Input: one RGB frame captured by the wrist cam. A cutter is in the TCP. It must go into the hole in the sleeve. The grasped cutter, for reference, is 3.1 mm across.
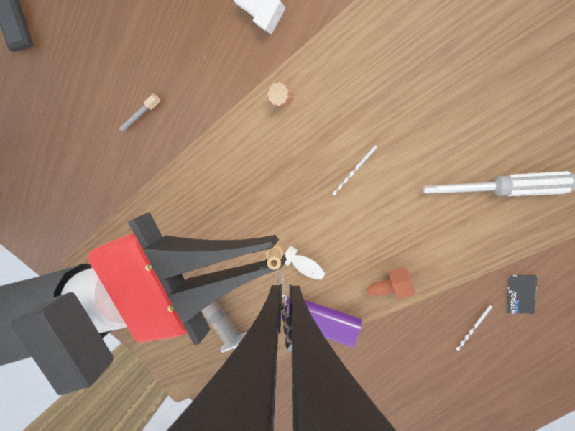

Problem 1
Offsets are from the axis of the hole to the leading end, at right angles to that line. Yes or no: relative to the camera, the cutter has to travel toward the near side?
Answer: No
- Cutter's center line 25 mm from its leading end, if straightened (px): (280, 298)

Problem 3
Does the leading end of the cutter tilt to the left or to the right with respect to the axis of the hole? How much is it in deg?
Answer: 3° left

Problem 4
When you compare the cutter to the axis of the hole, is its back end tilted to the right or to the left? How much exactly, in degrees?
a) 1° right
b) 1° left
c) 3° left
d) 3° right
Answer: d
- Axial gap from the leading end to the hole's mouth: 23.4 mm

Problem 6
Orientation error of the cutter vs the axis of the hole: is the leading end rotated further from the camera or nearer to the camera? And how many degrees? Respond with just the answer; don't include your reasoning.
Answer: 0°
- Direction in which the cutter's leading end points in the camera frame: [-0.09, -0.22, 0.97]
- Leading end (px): (279, 273)

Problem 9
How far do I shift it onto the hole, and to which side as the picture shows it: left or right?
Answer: 2.8 mm to the left
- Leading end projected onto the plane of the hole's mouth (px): (279, 257)
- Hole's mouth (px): (274, 263)
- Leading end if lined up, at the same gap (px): (273, 280)
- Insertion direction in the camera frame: [-0.04, -0.21, 0.98]
